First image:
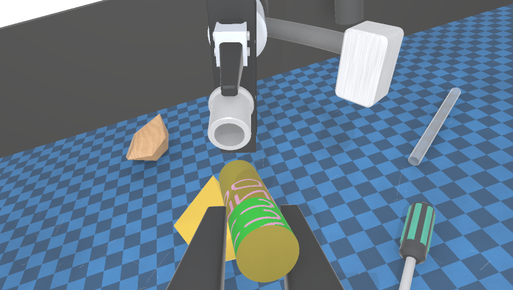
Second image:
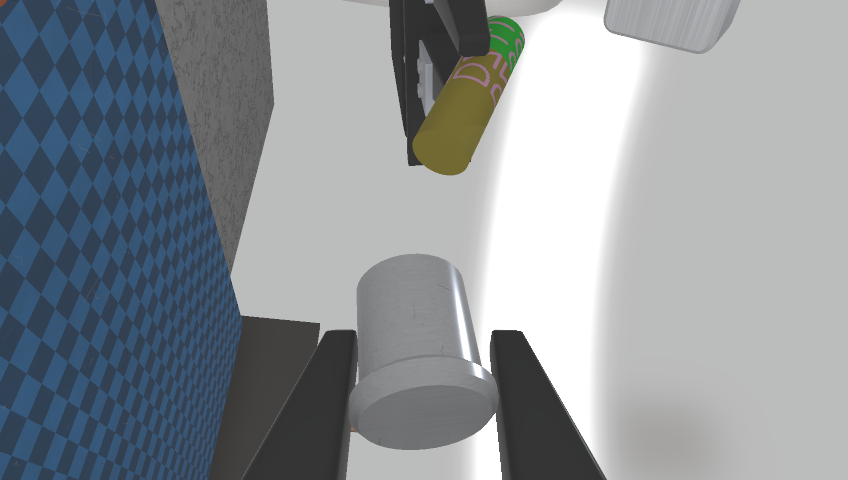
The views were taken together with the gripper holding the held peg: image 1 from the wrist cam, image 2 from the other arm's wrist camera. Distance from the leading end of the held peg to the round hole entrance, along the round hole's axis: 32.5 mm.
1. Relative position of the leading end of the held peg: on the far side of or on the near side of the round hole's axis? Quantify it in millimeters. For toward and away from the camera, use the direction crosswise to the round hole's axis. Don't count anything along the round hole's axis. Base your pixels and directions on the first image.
10 mm to the near side

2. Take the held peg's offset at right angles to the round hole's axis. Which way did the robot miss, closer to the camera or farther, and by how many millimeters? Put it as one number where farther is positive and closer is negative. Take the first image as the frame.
-10 mm

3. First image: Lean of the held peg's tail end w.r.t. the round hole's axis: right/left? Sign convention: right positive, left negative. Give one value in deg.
+8

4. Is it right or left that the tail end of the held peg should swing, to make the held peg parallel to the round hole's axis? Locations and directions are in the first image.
left

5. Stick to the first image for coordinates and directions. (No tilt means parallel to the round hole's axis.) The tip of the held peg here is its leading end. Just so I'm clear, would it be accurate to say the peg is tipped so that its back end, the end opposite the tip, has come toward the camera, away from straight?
Yes

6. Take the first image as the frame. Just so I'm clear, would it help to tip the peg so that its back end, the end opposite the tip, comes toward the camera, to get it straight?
No

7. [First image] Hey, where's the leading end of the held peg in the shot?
(238, 178)

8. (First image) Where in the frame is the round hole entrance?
(229, 135)

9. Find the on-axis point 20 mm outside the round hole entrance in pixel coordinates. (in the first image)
(227, 170)

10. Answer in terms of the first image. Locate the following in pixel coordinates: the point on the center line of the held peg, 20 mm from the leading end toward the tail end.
(248, 204)

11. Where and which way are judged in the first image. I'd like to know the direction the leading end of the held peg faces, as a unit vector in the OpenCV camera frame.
[-0.19, -0.25, 0.95]

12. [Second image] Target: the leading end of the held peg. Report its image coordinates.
(440, 153)

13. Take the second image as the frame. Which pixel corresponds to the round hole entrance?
(410, 289)

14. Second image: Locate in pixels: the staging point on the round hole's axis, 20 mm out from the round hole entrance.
(401, 212)

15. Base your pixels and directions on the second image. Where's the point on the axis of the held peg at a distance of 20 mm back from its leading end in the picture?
(470, 95)

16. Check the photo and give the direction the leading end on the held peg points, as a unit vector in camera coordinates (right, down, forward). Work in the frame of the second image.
[-0.37, 0.77, -0.52]

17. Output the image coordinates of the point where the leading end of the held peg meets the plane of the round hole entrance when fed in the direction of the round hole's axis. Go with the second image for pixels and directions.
(466, 266)

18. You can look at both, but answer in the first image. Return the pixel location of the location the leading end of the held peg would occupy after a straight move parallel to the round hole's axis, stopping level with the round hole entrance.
(239, 117)

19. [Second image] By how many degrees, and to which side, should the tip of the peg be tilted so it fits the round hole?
29° to the right

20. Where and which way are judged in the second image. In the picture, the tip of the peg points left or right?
left

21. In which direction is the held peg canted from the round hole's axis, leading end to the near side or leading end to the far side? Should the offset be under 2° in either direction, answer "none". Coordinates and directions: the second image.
far side

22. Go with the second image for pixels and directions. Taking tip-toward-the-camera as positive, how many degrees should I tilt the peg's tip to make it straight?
7 degrees
